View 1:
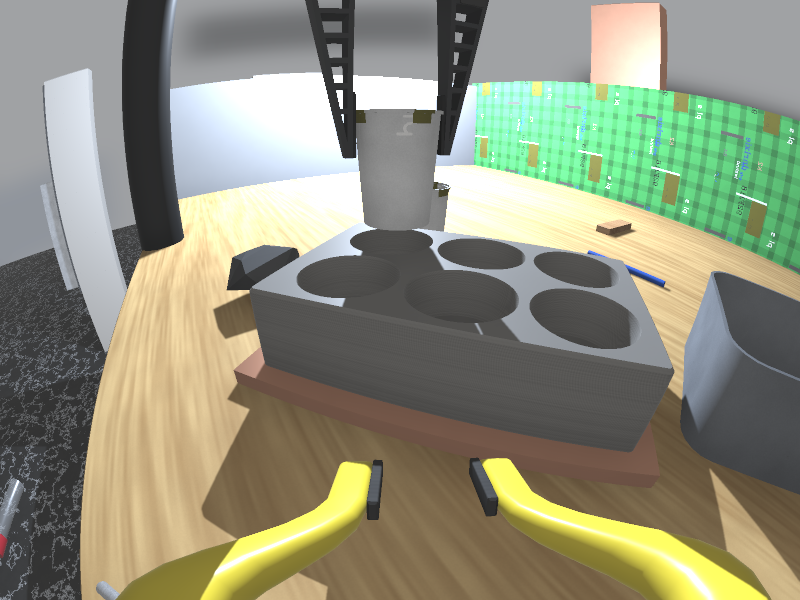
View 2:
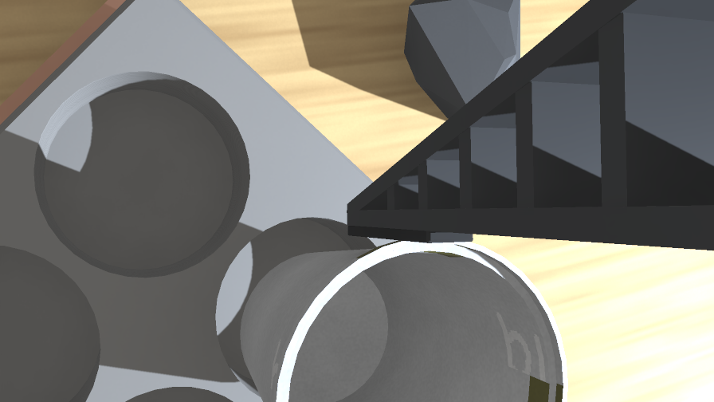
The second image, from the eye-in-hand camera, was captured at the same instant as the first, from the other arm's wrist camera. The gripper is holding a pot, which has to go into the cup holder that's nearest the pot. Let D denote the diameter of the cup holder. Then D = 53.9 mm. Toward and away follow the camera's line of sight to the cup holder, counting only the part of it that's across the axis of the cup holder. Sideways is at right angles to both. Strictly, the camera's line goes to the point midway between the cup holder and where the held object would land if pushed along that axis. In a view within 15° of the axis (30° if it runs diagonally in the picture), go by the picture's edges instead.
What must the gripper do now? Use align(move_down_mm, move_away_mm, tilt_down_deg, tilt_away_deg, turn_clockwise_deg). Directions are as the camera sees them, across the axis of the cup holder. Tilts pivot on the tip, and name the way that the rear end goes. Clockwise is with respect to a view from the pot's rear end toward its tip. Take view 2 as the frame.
align(-3.5, 0.5, 0, 1, 0)
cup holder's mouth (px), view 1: (391, 239)
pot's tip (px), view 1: (396, 220)
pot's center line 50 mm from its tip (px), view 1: (397, 141)
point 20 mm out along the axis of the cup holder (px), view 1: (391, 209)
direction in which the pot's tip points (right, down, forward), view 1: [-0.01, 0.88, 0.48]
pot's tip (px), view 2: (318, 330)
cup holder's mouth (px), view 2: (311, 312)
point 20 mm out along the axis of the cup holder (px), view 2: (333, 323)
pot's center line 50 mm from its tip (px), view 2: (389, 372)
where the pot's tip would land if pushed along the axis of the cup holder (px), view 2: (304, 322)
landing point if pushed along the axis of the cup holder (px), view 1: (396, 240)

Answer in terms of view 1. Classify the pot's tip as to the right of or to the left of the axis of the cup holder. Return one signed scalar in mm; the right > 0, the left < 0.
3.3

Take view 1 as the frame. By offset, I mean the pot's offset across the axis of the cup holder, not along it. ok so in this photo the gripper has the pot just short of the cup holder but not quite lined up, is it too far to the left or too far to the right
too far to the right
